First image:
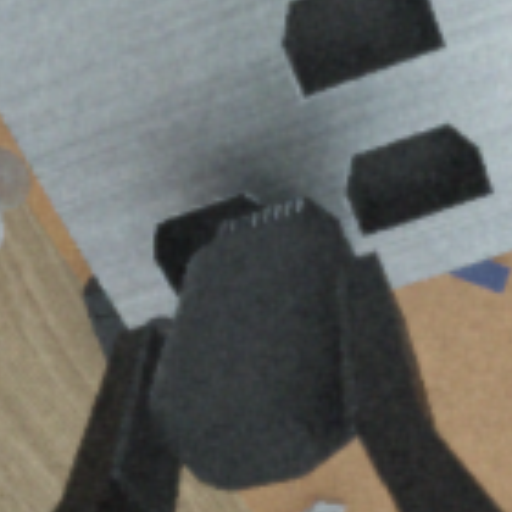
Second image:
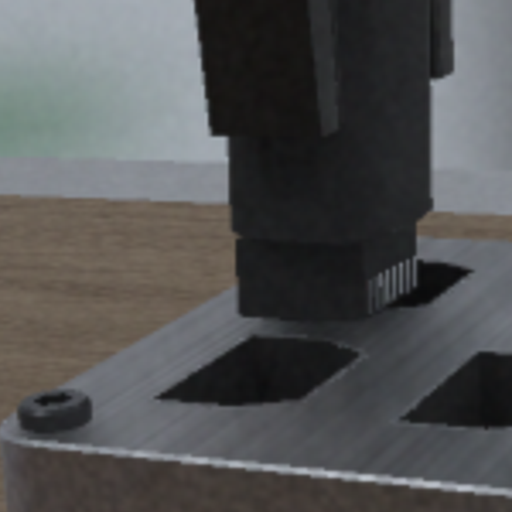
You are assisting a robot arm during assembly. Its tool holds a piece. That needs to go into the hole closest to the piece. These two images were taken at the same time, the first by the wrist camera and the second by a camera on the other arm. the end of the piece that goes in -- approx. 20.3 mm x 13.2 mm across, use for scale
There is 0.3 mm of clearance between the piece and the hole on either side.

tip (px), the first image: [279, 244]
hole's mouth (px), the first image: [217, 244]
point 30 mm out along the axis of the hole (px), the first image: [195, 376]
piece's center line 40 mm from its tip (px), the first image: [251, 436]
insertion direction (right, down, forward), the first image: [0.01, -0.46, 0.89]
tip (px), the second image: [335, 299]
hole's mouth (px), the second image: [393, 284]
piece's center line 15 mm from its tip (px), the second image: [331, 162]
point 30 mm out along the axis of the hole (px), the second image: [378, 16]
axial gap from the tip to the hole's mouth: 0.6 mm
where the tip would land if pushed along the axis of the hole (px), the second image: [335, 305]
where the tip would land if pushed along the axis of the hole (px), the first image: [279, 242]

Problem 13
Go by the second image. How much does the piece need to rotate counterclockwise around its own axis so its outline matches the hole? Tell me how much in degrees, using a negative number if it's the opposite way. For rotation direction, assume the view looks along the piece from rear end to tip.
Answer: 0

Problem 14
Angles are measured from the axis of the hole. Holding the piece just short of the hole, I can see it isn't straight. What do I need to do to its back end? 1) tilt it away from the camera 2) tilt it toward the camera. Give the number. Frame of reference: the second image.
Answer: 2

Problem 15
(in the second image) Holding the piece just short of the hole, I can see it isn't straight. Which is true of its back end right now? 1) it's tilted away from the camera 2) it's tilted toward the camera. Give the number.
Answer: 1

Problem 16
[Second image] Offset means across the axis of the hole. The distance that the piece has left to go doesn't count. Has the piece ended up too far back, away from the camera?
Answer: No

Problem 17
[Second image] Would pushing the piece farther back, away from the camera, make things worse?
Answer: No

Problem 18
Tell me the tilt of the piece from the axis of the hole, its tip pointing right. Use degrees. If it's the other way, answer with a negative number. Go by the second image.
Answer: -2

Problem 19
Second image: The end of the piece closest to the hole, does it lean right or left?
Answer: It leans left.

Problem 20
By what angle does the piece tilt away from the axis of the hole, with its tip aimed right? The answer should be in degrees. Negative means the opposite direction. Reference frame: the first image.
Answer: 3

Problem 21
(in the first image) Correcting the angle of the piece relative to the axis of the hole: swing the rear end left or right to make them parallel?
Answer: right
